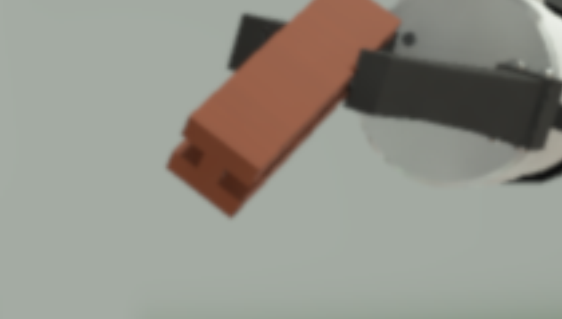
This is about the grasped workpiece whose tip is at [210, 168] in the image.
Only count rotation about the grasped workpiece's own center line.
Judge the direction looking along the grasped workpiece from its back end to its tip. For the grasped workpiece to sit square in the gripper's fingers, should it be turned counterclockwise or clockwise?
Clockwise
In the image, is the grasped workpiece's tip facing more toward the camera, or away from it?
Toward
